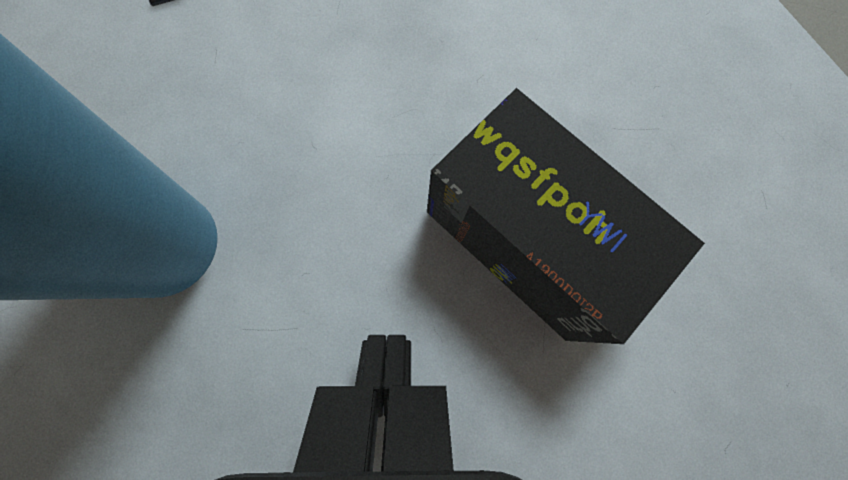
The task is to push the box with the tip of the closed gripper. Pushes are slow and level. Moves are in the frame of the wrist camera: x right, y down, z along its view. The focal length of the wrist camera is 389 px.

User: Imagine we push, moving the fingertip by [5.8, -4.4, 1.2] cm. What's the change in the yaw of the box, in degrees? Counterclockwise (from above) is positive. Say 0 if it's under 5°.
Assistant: 0

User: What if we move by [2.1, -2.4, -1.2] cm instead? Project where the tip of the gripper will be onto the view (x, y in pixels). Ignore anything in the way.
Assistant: [444, 288]

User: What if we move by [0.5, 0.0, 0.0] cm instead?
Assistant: [401, 348]

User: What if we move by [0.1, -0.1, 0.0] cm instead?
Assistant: [390, 345]
